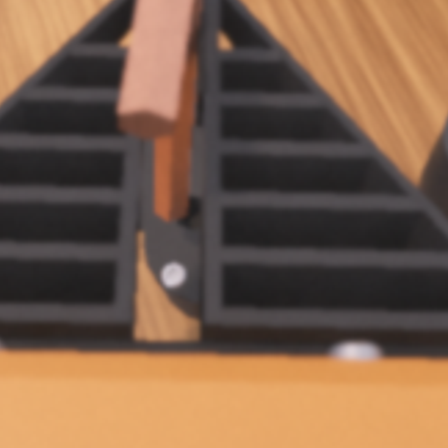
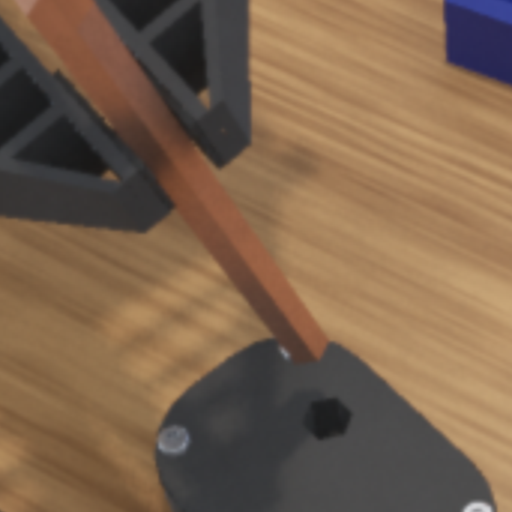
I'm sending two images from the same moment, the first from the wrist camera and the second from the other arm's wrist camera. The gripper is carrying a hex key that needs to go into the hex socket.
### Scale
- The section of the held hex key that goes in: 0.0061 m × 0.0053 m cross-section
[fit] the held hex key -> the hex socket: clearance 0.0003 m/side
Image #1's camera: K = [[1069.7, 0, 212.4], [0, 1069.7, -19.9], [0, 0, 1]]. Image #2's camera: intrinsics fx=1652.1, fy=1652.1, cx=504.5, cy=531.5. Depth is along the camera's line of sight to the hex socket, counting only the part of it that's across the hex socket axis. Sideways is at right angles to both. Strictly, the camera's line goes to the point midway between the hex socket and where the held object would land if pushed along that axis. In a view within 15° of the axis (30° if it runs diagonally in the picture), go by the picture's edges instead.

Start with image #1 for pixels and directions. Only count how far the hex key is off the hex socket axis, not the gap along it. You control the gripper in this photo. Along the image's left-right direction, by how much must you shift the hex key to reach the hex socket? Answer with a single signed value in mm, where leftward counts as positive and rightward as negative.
-2.8 mm
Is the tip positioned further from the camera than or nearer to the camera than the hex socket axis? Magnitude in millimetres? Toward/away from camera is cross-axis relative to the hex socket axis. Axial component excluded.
3.0 mm nearer
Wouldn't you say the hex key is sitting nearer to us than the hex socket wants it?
Yes
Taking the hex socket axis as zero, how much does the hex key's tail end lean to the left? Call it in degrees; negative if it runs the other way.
-12
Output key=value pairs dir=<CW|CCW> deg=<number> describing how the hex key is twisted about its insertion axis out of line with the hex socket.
dir=CW deg=10
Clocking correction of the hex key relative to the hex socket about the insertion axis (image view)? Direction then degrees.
CCW 10 deg
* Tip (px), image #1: (171, 206)
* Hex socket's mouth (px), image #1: (193, 213)
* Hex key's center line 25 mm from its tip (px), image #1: (173, 133)
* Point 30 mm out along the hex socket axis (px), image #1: (153, 132)
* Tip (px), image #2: (306, 344)
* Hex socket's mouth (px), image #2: (327, 418)
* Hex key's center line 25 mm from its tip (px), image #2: (241, 255)
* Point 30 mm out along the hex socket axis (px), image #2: (301, 286)
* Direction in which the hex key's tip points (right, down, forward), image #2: [0.18, 0.30, 0.94]
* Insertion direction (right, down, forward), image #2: [0.00, 0.44, 0.90]
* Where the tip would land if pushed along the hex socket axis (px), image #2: (316, 394)
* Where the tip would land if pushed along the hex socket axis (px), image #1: (186, 234)
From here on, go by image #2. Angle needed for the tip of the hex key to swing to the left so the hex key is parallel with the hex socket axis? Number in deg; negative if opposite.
12
